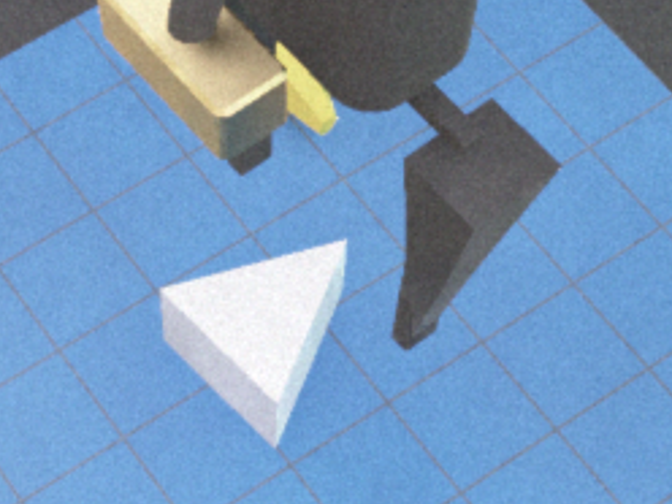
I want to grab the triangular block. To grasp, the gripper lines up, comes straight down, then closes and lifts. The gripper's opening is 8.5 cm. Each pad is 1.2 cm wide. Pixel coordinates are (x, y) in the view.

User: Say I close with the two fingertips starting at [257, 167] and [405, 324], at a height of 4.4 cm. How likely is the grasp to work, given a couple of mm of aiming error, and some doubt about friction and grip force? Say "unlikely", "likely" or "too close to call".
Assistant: unlikely
